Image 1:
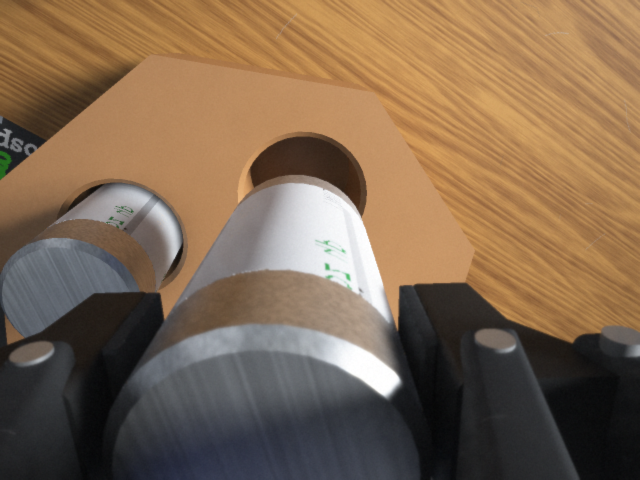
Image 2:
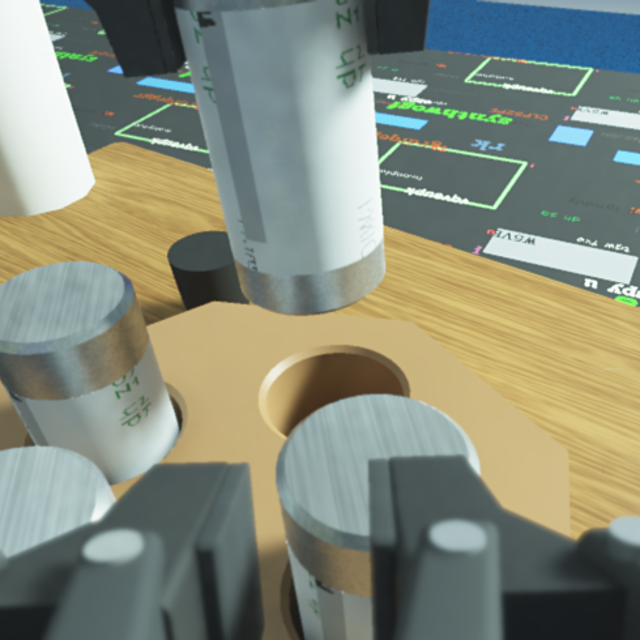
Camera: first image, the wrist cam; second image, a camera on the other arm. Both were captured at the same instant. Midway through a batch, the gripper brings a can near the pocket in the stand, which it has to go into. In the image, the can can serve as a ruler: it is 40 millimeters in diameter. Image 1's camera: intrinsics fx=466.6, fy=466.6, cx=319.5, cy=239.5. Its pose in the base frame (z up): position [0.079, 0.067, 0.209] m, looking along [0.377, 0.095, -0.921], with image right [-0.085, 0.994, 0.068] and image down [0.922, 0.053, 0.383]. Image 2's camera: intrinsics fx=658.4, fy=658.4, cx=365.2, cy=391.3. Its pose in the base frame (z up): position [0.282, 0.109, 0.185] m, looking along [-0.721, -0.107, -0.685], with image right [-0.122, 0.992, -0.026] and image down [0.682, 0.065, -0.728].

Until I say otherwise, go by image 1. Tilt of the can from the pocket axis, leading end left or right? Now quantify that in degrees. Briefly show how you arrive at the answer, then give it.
Leading end at [296, 240]
50 mm back along its center line: [286, 326]
If it were straight, that would be at [302, 340]
The difference has a component of 14.9 px left
At about 5.19 px/mm, that's 14.9 / 5.19 = 2.9 mm
Its tail end leans asin(2.9 / 50) = 3° that way, so its leading end points right
Answer: right, 3°
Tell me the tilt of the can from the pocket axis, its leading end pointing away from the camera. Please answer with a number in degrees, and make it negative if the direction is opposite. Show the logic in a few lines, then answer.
Leading end at [296, 240]
50 mm back along its center line: [286, 326]
If it were straight, that would be at [302, 340]
The difference has a component of 14.4 px towards the camera
At about 4.39 px/mm, that's 14.4 / 4.39 = 3.3 mm
Its tail end leans asin(3.3 / 50) = 4° that way, so its leading end points away from the camera
Answer: 4
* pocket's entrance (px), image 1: [302, 196]
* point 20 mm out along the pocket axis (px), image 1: [304, 214]
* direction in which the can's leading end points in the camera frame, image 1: [-0.01, -0.33, 0.95]
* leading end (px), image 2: [313, 280]
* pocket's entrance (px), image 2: [334, 392]
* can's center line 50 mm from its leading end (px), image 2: [284, 88]
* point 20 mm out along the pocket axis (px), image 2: [330, 344]
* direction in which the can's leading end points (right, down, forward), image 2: [0.09, 0.77, 0.63]
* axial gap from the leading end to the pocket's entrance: 42.9 mm
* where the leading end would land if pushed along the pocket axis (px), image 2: [324, 392]
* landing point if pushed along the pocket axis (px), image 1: [294, 197]
